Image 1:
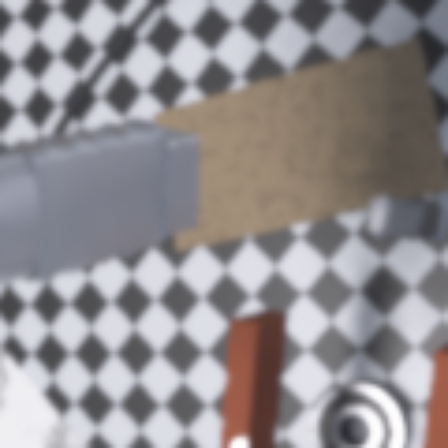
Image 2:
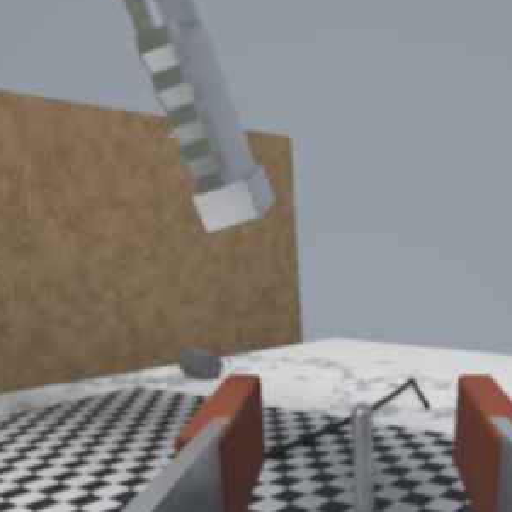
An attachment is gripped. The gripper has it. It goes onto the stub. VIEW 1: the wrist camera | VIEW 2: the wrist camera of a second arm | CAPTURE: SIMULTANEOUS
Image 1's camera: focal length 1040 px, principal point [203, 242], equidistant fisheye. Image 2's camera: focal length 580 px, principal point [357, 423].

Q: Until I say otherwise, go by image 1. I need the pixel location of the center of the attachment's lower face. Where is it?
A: [174, 175]
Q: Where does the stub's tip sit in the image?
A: [377, 215]
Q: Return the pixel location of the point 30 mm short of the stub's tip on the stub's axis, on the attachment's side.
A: [334, 212]
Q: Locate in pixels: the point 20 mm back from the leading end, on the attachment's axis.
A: [103, 193]
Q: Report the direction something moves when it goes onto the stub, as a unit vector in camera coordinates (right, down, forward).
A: [0.46, 0.00, 0.89]
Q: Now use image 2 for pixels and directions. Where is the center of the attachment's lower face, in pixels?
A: [242, 216]
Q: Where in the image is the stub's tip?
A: [361, 406]
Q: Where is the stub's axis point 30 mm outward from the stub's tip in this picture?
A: [357, 292]
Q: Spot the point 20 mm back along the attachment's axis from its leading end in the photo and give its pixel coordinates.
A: [210, 132]
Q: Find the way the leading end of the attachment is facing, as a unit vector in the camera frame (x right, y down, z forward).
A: [0.28, 0.82, 0.50]
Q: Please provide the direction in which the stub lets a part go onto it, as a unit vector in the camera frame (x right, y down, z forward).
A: [0.03, 0.96, 0.27]
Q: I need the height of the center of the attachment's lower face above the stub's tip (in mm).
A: 49.4 mm
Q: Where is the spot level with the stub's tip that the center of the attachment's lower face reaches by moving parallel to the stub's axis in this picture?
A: [257, 405]
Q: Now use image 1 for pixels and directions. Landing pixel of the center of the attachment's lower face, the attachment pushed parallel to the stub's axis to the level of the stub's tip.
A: [270, 186]
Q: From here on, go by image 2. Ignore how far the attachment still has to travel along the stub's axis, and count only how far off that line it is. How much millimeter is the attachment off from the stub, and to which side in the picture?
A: 28.2 mm to the left
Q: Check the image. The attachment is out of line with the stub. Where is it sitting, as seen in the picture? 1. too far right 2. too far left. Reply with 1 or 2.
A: 2
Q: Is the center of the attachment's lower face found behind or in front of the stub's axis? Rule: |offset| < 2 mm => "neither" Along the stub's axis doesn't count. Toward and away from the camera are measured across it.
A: behind
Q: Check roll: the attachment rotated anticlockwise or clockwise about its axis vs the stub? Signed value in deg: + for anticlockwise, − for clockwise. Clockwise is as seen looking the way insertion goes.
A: 0
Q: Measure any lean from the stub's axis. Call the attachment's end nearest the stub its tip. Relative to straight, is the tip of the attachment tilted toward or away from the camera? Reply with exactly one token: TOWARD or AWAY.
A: AWAY
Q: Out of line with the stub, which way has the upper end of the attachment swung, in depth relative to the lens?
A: Toward the lens
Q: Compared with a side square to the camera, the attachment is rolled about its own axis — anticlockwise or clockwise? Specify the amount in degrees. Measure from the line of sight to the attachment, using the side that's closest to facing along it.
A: clockwise, 16°
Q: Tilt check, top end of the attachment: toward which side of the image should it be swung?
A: Right
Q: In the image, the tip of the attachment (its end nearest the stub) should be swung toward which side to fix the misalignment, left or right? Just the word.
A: left
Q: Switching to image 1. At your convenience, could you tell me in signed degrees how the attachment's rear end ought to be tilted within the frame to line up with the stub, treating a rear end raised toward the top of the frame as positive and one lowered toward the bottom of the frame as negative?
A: +15°
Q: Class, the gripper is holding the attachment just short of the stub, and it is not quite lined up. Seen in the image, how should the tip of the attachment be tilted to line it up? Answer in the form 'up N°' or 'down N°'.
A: down 15°
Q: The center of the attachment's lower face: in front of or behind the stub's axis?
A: behind
